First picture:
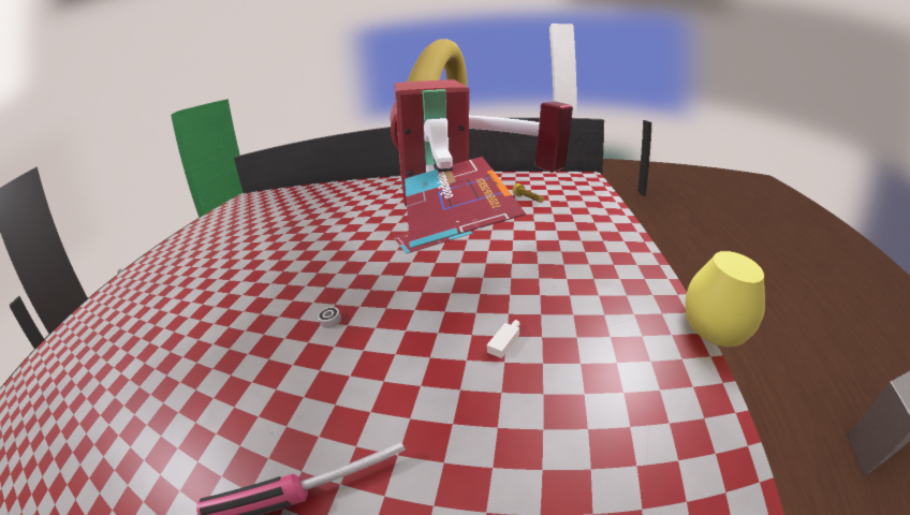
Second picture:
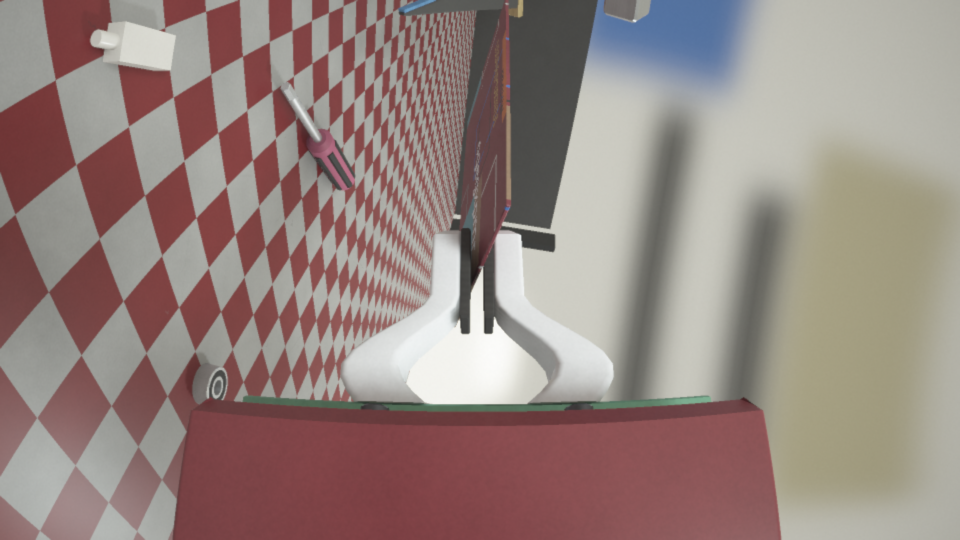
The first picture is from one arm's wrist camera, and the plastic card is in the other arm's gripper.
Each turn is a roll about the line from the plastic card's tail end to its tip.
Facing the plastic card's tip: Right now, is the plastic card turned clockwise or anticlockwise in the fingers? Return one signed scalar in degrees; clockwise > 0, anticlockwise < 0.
-13
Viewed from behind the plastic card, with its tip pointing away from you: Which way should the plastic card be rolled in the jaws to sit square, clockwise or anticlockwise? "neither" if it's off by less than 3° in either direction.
anticlockwise
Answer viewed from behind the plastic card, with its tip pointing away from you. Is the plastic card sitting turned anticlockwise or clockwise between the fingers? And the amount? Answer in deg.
13° clockwise
